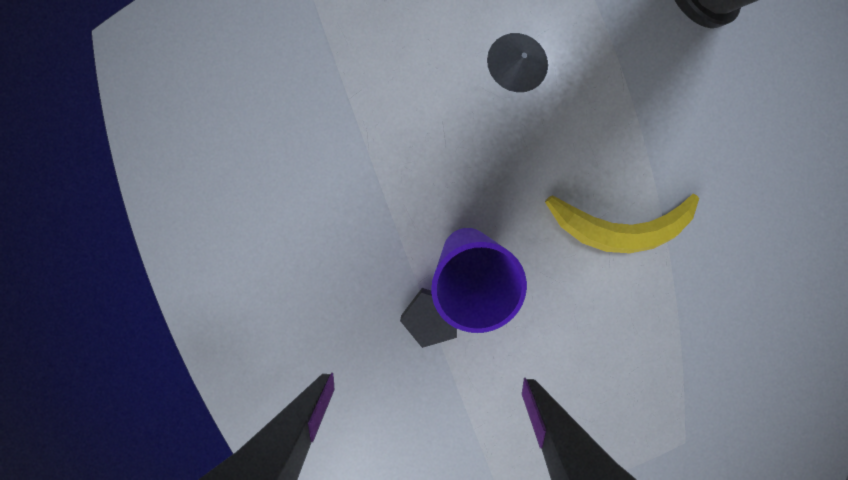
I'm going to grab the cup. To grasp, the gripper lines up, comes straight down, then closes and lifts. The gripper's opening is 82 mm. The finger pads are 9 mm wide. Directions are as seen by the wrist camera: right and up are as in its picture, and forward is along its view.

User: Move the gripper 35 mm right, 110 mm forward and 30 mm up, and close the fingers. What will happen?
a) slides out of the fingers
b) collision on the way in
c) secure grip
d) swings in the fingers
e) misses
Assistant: c

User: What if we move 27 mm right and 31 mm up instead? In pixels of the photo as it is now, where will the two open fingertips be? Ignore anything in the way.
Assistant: (394, 314) and (584, 315)
